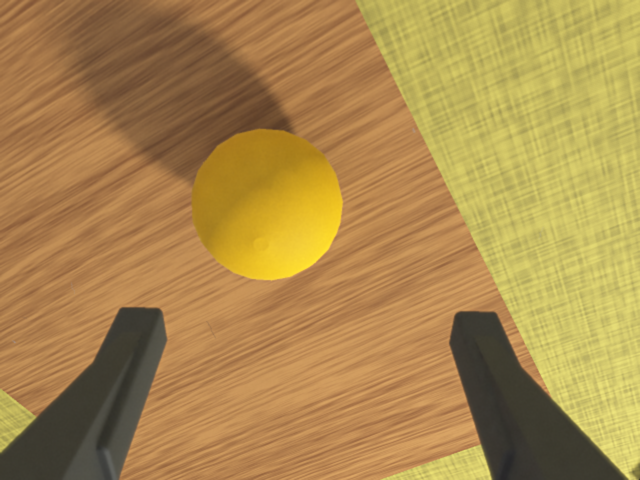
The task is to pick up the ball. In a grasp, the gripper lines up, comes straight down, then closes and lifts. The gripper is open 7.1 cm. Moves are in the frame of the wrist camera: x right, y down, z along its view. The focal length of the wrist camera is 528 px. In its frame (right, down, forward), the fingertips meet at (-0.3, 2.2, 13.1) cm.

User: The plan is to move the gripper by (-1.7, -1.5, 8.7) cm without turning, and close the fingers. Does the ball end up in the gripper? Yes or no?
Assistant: No

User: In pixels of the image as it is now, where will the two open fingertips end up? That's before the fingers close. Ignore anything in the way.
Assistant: (187, 255) and (358, 257)

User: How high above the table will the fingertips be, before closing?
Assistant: 3.3 cm

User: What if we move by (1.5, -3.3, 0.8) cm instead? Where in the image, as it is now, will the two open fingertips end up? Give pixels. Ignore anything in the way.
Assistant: (232, 194) and (501, 199)

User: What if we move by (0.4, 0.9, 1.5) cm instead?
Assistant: (196, 349) and (452, 352)
